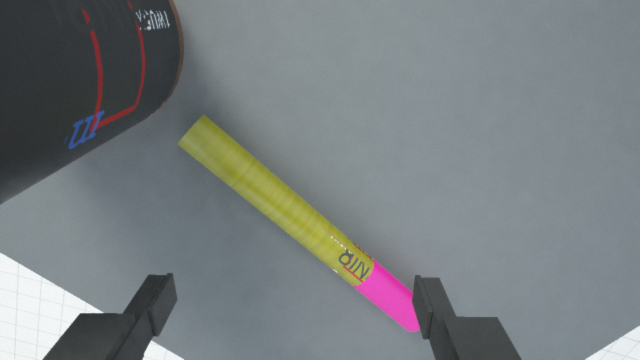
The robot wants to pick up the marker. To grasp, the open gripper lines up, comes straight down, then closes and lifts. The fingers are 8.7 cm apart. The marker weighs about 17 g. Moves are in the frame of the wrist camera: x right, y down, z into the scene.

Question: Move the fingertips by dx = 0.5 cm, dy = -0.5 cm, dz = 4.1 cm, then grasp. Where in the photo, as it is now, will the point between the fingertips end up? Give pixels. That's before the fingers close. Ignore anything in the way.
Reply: [311, 251]

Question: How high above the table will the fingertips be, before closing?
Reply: 0.5 cm

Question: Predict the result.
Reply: It's held firmly, and lifts cleanly.
